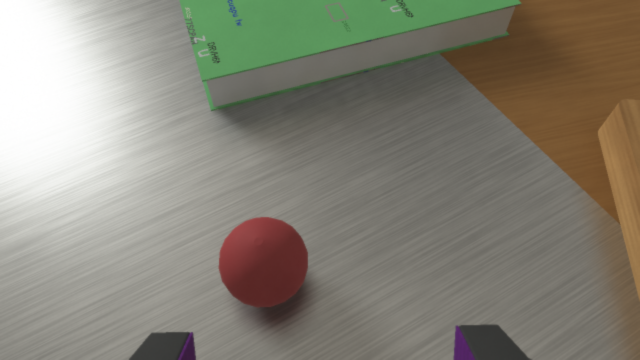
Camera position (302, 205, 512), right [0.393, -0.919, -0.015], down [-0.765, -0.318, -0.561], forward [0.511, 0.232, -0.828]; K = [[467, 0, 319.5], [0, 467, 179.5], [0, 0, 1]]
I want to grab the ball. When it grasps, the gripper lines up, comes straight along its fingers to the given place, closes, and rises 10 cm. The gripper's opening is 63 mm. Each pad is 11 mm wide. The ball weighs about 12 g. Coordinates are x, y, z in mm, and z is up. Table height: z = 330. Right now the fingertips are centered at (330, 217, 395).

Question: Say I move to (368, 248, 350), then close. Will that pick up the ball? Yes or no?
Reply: Yes
